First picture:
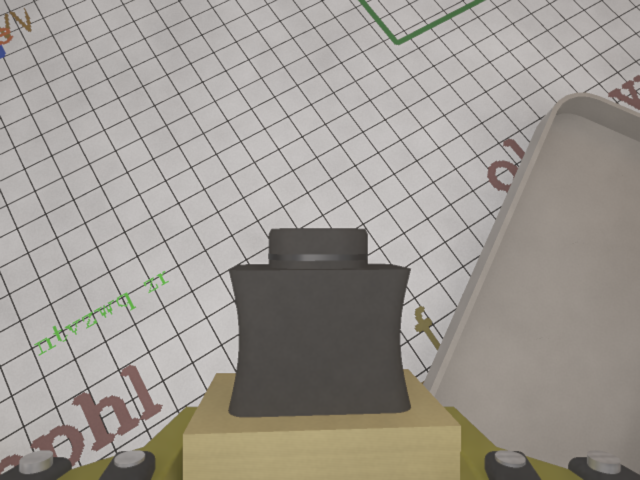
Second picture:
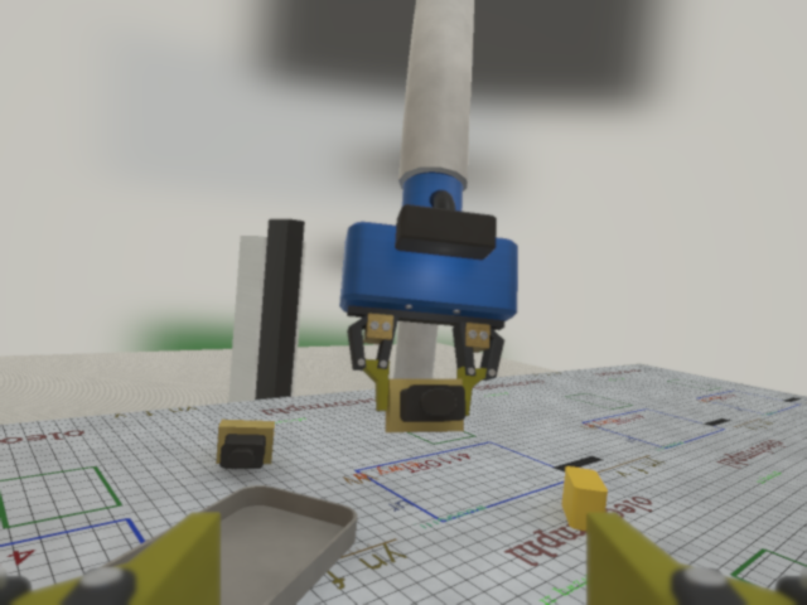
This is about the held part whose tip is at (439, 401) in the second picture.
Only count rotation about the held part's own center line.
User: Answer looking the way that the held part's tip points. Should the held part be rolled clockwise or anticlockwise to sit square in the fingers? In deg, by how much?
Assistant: anticlockwise, 4°
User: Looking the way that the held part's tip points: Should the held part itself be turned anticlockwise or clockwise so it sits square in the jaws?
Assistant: anticlockwise
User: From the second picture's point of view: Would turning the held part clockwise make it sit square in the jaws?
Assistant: yes
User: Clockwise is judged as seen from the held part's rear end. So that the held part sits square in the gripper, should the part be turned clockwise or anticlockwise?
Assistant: anticlockwise
